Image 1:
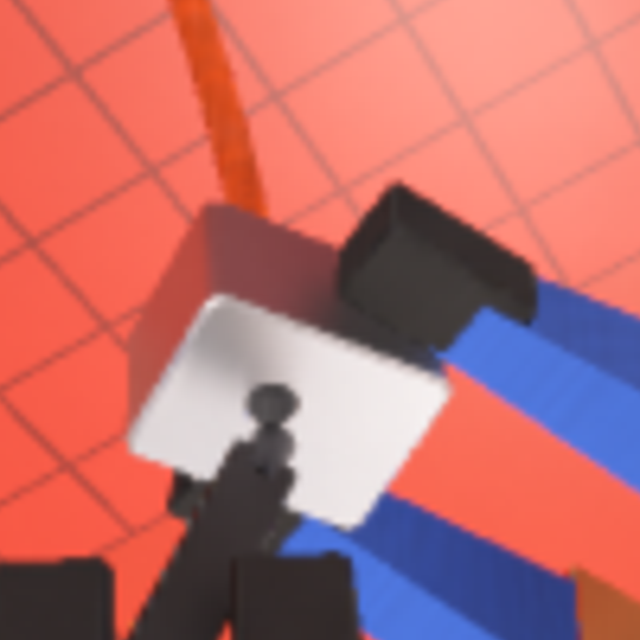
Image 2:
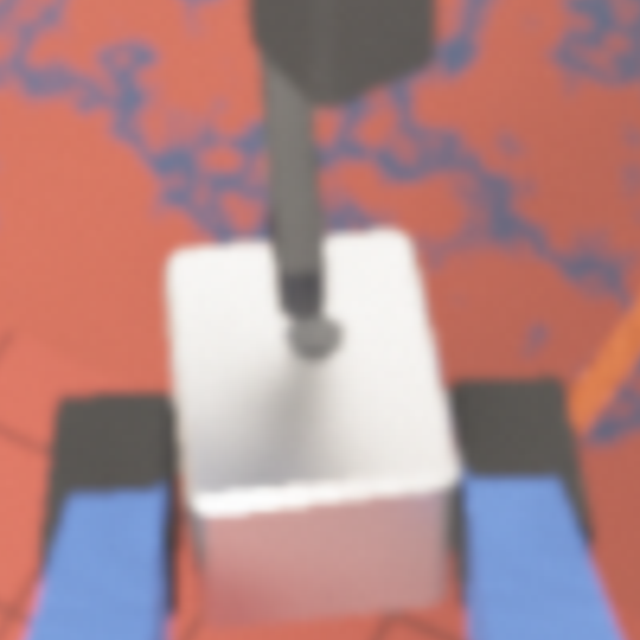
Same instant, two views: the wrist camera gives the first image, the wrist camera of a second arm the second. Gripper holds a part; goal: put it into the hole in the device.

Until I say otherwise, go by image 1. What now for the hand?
Tilt the part's rear end 17° to the right and 10° further from the camera, pivoting on its tip. Move the part 1.1 mm nearer to the camera. Then push it straight in.
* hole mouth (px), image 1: [272, 405]
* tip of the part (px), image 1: [274, 441]
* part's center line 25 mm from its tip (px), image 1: [191, 603]
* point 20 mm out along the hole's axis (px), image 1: [286, 557]
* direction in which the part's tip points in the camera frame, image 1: [0.29, -0.47, 0.83]
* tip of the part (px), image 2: [302, 306]
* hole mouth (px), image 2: [315, 335]
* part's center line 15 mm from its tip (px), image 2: [288, 117]
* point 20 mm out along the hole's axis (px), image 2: [314, 141]
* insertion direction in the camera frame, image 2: [0.00, 0.67, 0.74]
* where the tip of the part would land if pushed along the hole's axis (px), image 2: [303, 341]
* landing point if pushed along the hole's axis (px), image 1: [271, 414]
